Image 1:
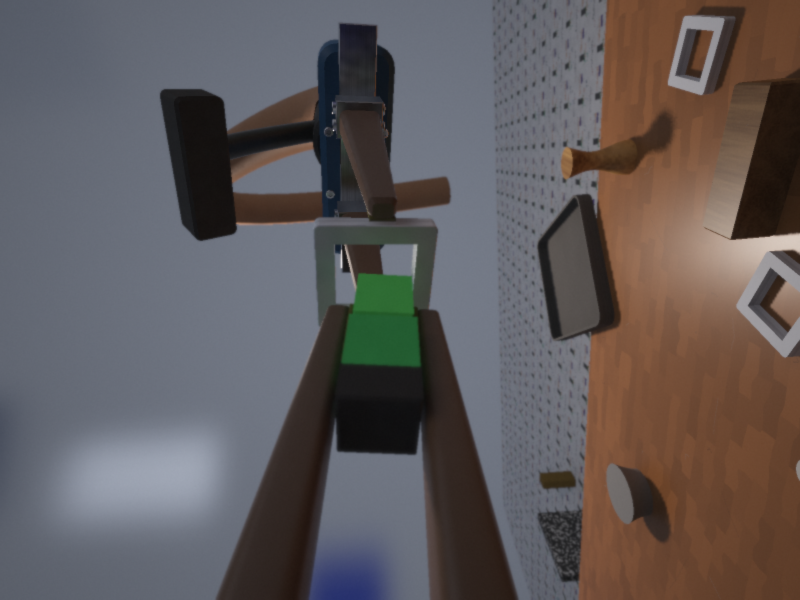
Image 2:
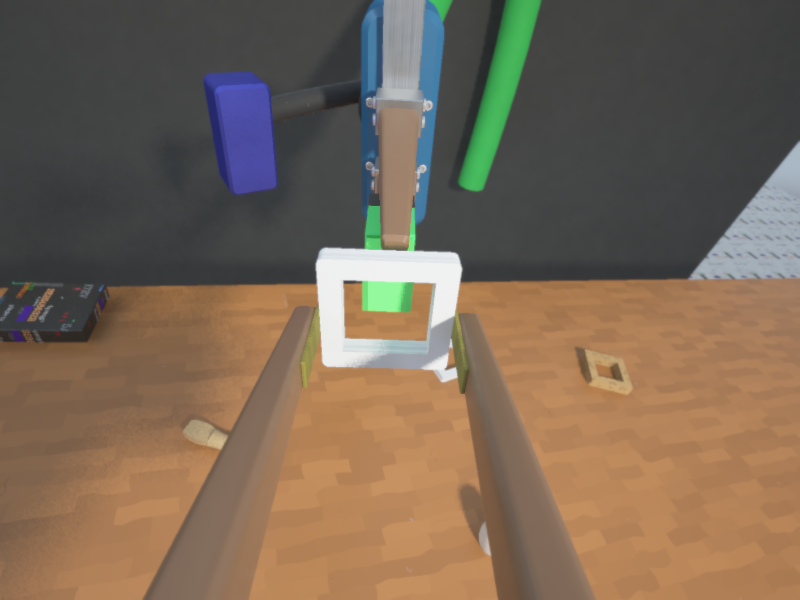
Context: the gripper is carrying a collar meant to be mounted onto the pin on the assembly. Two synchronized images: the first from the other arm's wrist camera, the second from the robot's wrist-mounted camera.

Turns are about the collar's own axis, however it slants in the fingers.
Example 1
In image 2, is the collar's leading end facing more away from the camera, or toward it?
away
